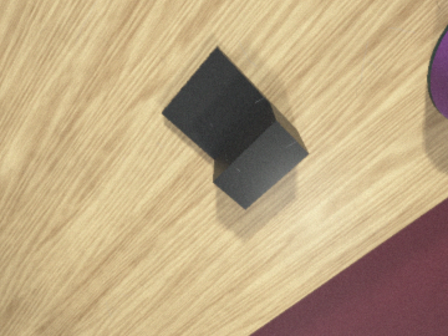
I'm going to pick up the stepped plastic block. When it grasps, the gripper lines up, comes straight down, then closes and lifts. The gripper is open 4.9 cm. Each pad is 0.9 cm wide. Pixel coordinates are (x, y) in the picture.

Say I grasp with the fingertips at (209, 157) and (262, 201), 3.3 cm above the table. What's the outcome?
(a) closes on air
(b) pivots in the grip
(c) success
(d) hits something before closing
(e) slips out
c
